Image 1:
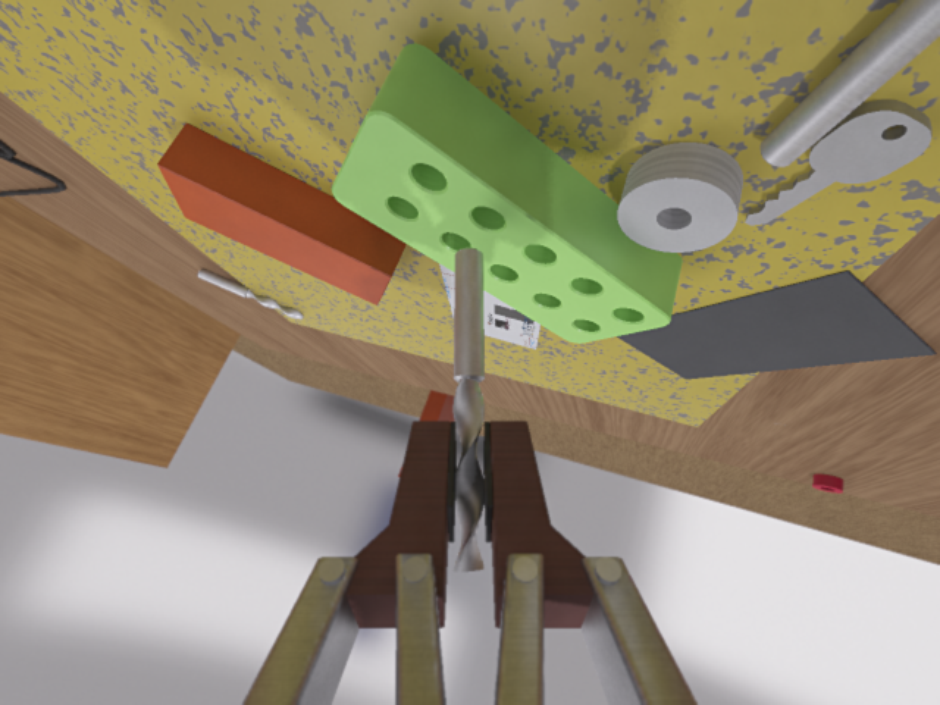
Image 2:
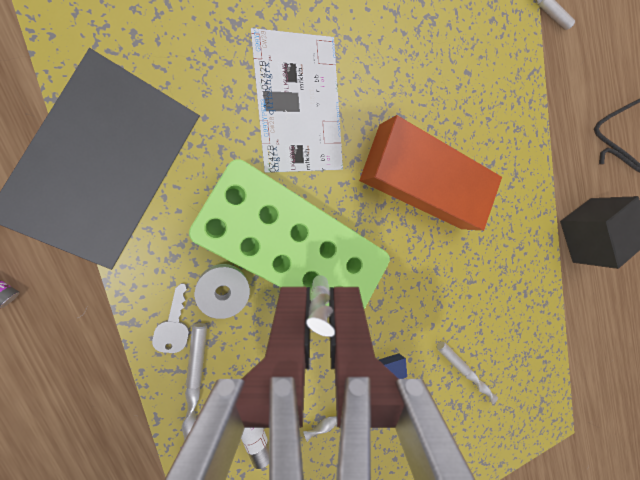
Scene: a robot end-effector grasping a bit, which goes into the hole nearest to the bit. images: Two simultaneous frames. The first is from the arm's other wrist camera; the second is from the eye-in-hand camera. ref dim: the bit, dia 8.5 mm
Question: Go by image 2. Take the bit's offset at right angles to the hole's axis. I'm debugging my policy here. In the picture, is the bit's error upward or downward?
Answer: Upward
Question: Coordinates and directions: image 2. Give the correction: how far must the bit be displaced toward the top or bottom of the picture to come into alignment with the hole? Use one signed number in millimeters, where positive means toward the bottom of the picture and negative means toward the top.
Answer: +1.0 mm
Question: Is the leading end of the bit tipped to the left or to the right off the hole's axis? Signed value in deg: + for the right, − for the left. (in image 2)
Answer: 19
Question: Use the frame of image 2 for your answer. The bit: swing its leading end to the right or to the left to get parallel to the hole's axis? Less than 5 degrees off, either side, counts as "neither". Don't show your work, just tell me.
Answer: Left
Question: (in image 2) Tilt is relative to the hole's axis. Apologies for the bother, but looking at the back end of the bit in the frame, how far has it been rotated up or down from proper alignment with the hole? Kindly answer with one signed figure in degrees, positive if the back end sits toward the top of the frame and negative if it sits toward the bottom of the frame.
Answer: +4°
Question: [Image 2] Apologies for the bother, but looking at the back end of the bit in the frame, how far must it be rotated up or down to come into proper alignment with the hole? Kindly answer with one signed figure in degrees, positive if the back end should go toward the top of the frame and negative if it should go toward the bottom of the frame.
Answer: -4°
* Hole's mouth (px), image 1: (487, 220)
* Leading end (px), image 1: (469, 253)
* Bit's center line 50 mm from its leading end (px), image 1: (469, 424)
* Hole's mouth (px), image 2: (311, 280)
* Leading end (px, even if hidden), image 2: (320, 282)
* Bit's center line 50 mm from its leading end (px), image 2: (320, 301)
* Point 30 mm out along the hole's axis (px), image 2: (328, 292)
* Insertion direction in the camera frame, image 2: [-0.32, -0.08, 0.94]
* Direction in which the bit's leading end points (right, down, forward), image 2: [0.00, -0.01, 1.00]
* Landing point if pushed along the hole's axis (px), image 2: (314, 278)
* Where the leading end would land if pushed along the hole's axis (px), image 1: (481, 220)
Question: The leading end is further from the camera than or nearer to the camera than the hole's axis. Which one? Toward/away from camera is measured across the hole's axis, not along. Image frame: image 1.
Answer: Further
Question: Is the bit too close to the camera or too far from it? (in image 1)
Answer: Too far
